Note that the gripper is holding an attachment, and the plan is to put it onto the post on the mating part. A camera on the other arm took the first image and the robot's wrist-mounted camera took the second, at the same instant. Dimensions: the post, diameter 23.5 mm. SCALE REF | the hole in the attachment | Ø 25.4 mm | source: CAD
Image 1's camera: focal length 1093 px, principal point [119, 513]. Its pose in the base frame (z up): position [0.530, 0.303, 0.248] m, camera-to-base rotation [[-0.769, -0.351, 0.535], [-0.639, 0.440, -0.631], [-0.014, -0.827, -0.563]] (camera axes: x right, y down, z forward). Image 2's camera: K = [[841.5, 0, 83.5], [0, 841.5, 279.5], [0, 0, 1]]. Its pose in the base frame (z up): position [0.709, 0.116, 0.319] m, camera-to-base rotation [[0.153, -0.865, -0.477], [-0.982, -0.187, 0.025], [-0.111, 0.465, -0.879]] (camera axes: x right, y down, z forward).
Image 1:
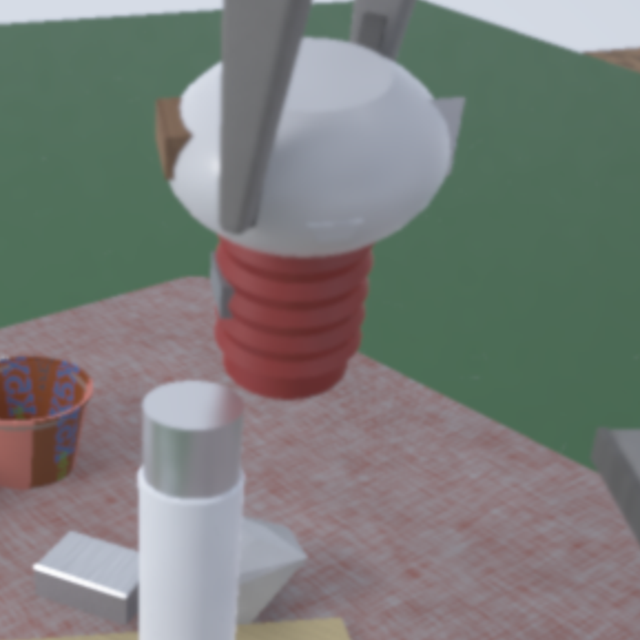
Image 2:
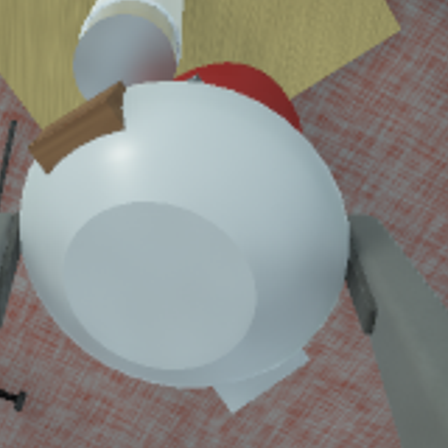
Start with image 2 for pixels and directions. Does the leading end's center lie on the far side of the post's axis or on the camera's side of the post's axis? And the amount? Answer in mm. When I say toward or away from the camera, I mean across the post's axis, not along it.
12 mm to the far side
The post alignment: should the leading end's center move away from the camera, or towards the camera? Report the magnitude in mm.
12 mm towards
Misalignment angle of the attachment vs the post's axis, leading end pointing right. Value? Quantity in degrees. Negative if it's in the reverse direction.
11
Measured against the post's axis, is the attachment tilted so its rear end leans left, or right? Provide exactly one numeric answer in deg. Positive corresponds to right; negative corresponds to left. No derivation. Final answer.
-11
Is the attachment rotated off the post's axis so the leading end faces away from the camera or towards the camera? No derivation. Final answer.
towards
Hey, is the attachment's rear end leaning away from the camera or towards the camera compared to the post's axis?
away
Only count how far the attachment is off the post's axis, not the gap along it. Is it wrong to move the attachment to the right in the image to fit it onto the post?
Yes
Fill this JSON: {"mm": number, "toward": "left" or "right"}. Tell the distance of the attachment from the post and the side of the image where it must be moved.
{"mm": 24, "toward": "left"}
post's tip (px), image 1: [193, 404]
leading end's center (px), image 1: [284, 360]
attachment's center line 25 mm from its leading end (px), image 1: [292, 272]
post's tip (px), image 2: [124, 67]
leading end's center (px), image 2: [228, 126]
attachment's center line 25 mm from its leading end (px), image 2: [208, 171]
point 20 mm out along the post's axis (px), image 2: [117, 90]
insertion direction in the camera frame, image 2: [0.11, -0.46, 0.88]
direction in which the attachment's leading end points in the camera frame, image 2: [0.30, -0.52, 0.80]
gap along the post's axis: 4 mm
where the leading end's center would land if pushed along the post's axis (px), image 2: [227, 121]
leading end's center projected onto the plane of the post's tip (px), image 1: [283, 374]
